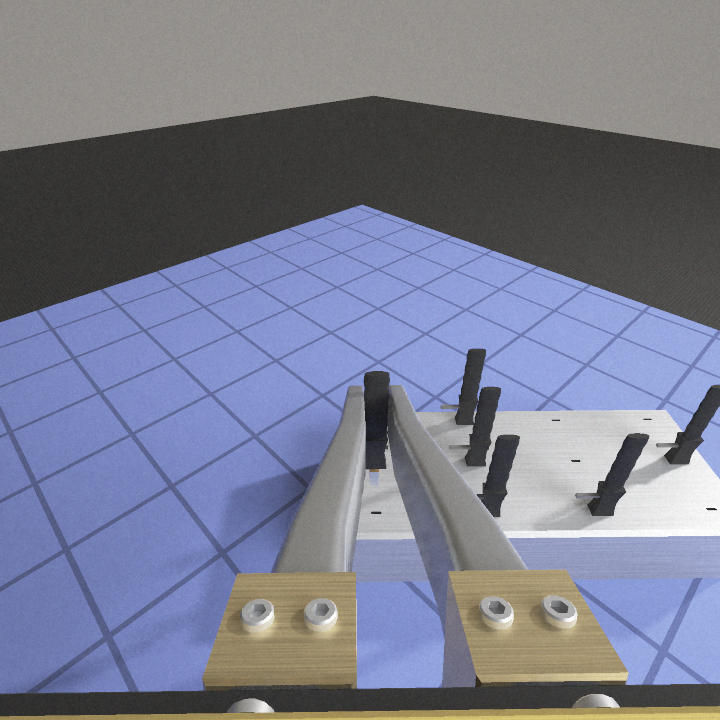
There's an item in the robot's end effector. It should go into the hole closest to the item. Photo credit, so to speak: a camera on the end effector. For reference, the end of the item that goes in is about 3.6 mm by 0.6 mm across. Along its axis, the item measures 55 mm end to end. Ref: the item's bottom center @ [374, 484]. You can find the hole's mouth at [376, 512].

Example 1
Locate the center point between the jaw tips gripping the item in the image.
[375, 410]
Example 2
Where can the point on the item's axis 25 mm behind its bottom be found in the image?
[375, 439]
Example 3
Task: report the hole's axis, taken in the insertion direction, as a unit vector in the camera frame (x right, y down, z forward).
[0.00, 0.80, 0.60]
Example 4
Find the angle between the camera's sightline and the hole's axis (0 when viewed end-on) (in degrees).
35
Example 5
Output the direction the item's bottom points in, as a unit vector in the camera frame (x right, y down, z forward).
[0.00, 0.80, 0.61]
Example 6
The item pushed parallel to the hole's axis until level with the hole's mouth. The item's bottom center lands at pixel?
[373, 508]
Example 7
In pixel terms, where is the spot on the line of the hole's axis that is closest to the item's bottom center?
[376, 489]
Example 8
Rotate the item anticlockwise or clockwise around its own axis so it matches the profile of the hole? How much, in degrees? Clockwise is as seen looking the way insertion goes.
Hard to tell from this view: probably between 16 degrees clockwise and 14 degrees anticlockwise. I'd look again from closer, or from another side.
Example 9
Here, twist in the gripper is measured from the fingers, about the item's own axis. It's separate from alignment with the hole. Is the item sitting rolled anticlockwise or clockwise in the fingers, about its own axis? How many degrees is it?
Can't tell exactly from this view: somewhere between 18 degrees clockwise and 12 degrees anticlockwise. I'd look again from closer, or from another side.
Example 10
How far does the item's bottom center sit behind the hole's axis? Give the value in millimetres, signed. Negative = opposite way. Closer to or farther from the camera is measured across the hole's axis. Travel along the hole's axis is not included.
2
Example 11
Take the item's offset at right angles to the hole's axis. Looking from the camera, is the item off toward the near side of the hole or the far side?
Far side
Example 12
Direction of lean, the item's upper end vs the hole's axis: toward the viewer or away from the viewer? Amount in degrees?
0 degrees
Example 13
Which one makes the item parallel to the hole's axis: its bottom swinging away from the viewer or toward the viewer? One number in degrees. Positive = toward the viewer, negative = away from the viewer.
0
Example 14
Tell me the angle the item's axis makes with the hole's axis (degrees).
0
